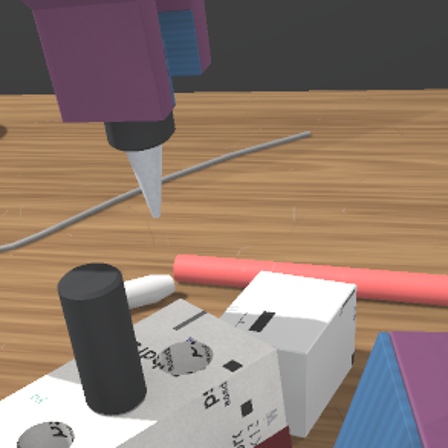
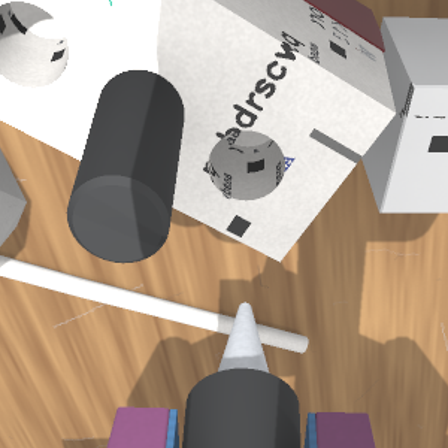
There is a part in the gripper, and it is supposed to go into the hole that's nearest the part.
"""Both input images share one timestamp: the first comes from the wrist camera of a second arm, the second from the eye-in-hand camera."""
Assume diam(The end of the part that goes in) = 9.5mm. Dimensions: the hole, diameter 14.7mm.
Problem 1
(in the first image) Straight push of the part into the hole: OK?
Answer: Yes. It's lined up and straight, so slide it straight in.
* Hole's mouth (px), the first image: [184, 357]
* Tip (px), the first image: [156, 216]
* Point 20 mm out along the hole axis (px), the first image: [172, 293]
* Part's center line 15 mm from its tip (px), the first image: [146, 160]
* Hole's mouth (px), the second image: [246, 166]
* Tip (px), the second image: [245, 307]
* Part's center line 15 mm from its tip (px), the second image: [243, 375]
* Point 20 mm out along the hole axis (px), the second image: [244, 227]
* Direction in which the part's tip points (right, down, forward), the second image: [0.03, -0.74, 0.68]
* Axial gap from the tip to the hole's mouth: 42.1 mm
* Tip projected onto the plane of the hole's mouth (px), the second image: [248, 164]
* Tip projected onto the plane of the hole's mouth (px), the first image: [183, 356]
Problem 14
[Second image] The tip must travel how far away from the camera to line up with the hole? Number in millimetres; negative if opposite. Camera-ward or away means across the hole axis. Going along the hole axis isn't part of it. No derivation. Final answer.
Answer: 0.5
